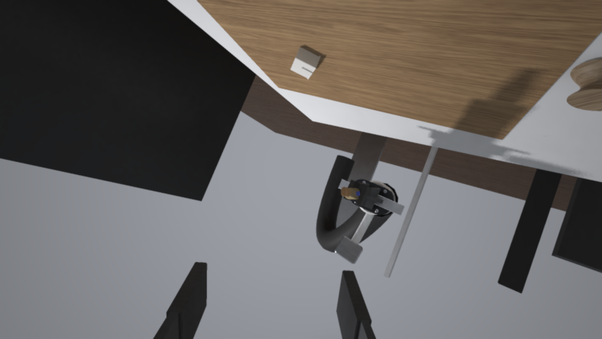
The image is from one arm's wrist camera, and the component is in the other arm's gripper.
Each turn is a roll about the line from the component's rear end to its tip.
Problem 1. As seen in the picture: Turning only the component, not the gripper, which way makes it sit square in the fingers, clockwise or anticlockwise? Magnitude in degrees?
25 degrees clockwise
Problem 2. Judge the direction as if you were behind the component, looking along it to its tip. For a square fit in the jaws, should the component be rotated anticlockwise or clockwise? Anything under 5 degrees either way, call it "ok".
Anticlockwise
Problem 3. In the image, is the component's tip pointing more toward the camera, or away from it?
Toward
